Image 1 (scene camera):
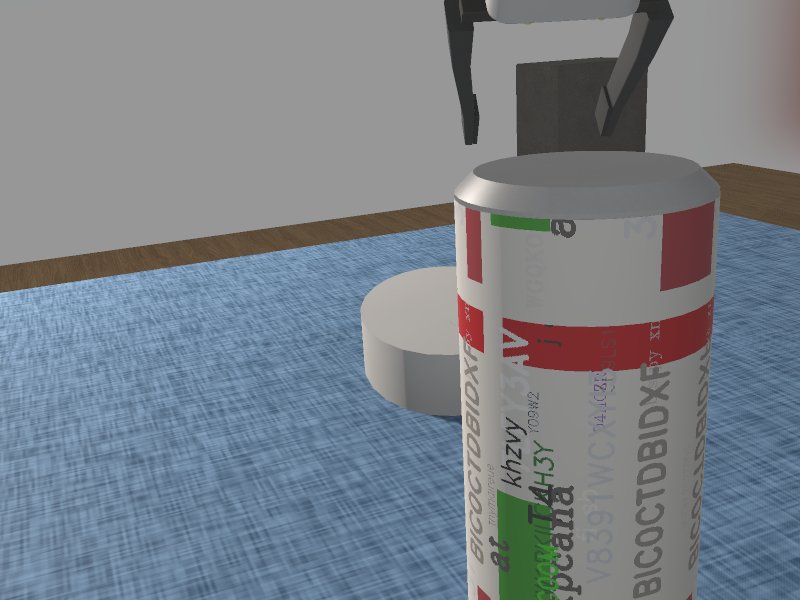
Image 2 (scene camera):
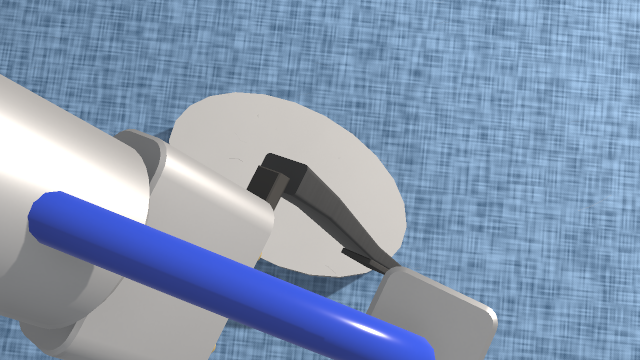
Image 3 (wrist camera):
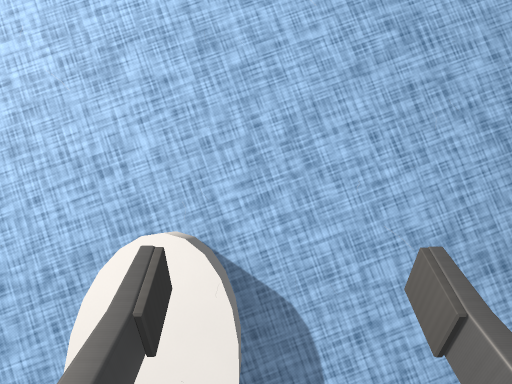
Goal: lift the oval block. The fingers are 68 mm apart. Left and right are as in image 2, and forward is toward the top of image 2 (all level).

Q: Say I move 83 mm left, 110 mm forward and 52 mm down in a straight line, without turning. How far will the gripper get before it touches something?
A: All the way
